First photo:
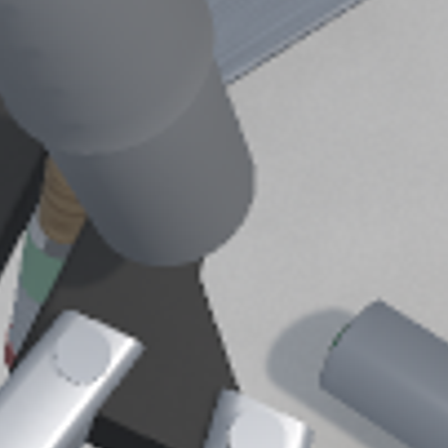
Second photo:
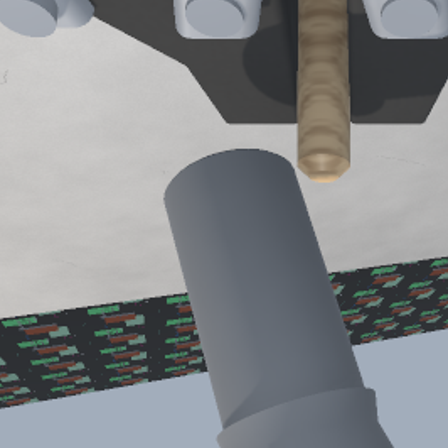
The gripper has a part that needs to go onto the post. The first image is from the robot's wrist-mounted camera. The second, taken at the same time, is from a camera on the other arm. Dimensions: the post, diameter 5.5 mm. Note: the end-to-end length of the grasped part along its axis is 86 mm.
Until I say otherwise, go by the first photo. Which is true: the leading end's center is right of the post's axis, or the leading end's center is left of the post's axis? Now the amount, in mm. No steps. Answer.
right, 7.5 mm
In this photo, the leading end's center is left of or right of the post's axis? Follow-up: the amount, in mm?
right, 7.5 mm
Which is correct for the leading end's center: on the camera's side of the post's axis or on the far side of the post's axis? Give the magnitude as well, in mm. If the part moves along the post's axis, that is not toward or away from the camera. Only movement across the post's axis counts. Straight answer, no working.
camera's side, 6.4 mm
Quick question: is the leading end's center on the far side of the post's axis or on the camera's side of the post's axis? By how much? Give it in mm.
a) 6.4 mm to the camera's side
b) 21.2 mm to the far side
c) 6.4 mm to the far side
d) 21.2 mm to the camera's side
a
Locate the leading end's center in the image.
(171, 189)
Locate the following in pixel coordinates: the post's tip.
(93, 104)
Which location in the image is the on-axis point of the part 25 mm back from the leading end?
(95, 35)
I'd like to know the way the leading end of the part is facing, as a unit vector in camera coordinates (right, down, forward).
[0.34, 0.26, 0.90]
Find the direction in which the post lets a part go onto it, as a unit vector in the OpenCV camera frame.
[0.02, 0.24, 0.97]
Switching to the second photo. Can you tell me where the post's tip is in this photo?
(323, 176)
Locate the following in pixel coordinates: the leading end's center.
(230, 187)
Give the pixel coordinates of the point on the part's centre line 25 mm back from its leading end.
(304, 440)
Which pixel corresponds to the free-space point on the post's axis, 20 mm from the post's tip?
(323, 371)
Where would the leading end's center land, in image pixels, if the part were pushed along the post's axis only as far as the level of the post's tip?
(231, 156)
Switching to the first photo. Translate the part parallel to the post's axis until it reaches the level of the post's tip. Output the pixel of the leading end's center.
(166, 204)
